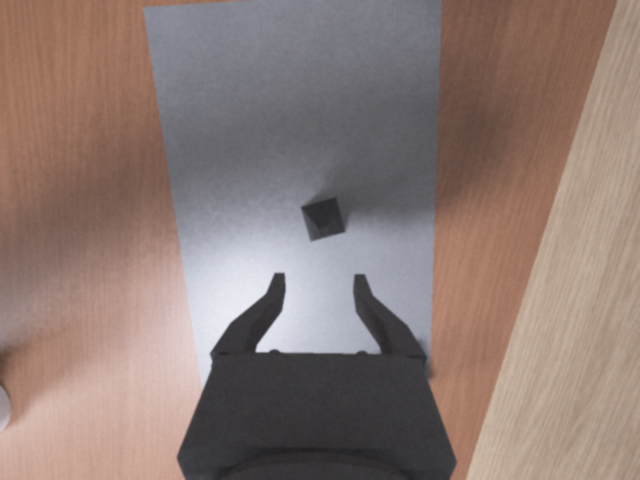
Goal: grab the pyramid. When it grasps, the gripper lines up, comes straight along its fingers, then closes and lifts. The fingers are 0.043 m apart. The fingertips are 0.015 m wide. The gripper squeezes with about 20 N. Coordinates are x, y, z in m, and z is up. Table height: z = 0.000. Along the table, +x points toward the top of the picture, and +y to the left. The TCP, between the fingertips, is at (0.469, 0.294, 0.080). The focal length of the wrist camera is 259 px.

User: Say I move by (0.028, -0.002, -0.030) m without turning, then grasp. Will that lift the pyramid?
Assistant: Yes.

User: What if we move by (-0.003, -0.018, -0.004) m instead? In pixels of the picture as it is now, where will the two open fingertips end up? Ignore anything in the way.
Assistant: (313, 284) and (379, 285)

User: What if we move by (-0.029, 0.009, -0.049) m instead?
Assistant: (283, 294) and (334, 294)

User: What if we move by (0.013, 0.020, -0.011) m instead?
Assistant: (257, 257) and (322, 258)

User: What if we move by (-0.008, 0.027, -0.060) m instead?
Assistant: (263, 266) and (313, 267)
